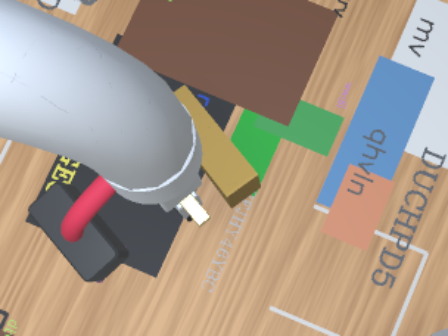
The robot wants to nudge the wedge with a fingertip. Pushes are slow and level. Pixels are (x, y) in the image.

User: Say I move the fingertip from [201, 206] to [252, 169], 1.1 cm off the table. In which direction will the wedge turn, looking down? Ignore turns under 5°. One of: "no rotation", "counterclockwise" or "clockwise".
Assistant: counterclockwise
